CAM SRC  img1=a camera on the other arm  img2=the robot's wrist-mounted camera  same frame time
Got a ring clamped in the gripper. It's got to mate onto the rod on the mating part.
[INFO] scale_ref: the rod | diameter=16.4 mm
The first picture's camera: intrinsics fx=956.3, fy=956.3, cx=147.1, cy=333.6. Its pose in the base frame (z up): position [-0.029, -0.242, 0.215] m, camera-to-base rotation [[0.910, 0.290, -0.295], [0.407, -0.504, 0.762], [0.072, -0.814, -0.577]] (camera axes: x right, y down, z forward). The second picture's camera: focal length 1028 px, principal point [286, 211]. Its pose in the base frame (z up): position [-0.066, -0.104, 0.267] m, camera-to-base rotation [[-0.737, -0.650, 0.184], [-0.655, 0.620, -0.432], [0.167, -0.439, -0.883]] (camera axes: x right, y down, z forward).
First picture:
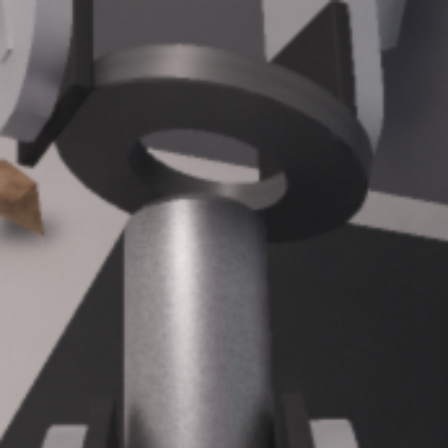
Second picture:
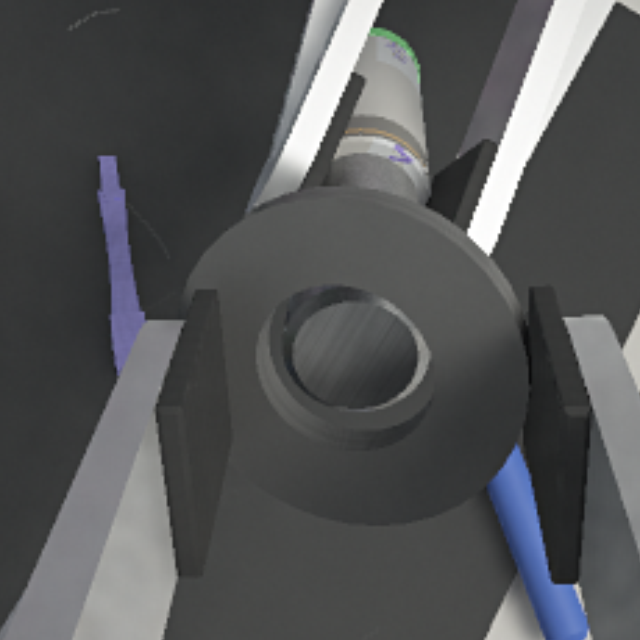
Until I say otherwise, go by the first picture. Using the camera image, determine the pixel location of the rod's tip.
[194, 218]
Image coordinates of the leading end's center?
[206, 173]
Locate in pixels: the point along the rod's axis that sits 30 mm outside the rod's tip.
[188, 0]
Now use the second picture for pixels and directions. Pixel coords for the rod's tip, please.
[355, 356]
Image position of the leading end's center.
[353, 352]
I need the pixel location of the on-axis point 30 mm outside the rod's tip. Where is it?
[346, 551]
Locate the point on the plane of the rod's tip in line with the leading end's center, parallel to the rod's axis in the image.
[354, 330]
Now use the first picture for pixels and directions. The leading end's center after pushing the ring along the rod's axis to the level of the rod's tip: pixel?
[207, 208]
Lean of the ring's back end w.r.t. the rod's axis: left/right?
right
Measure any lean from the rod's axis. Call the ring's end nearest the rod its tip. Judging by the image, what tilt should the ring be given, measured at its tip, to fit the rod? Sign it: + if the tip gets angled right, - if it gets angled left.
13°
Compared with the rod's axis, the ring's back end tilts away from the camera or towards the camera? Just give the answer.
away
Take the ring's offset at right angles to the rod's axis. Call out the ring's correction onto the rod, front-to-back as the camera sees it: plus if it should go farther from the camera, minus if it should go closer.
+2.9 mm
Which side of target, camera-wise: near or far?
Near.
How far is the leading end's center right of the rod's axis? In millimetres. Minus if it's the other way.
1.6
